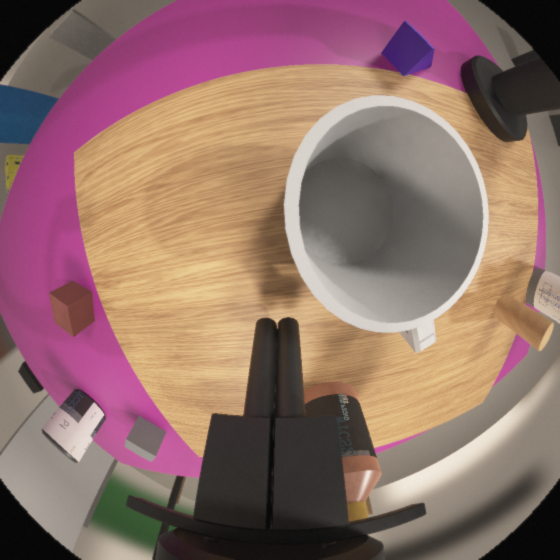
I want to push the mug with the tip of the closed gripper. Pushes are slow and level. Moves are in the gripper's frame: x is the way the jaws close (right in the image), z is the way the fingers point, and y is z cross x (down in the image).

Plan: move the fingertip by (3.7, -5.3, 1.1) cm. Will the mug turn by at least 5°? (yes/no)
no

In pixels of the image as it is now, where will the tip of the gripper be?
(342, 237)

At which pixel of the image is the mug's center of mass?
(367, 223)

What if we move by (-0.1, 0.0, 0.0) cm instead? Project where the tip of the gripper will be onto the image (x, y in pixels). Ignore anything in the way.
(275, 326)

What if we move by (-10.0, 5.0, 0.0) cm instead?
(165, 364)

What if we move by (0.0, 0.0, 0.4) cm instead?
(277, 322)
